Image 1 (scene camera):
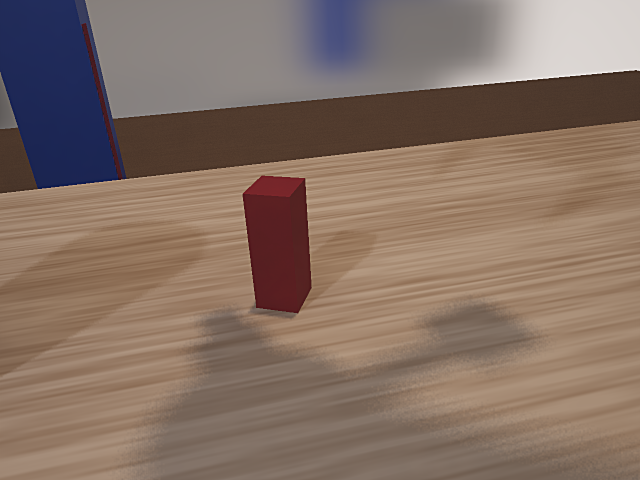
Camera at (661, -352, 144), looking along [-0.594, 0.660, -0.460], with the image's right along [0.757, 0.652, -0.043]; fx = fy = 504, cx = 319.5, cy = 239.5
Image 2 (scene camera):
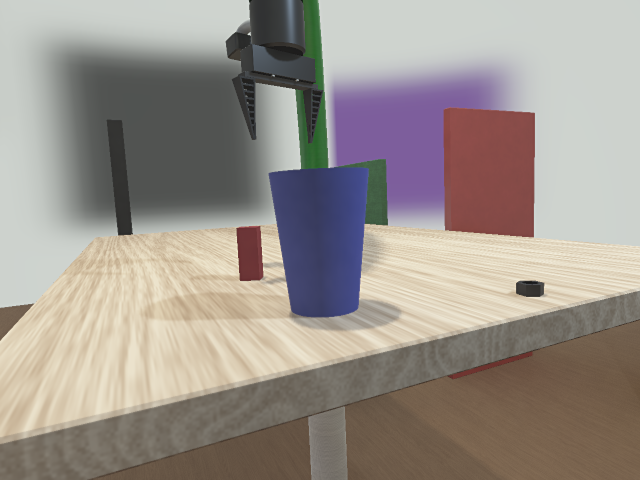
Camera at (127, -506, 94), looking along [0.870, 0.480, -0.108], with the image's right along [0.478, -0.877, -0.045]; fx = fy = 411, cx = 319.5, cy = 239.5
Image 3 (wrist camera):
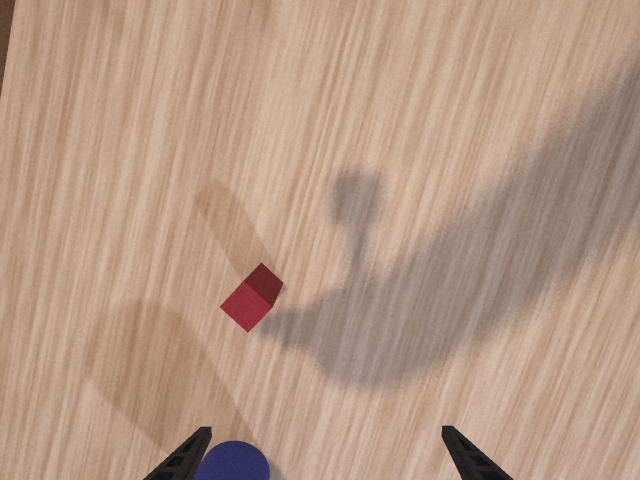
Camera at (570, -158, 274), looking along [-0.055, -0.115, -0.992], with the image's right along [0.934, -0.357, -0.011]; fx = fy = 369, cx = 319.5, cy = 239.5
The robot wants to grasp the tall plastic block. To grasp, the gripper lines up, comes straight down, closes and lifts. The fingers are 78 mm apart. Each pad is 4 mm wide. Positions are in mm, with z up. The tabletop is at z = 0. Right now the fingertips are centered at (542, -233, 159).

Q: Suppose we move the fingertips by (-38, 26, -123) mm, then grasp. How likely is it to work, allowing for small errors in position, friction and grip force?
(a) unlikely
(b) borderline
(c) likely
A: b

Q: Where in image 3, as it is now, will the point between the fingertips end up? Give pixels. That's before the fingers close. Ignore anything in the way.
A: (257, 297)

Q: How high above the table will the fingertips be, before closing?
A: 36 mm
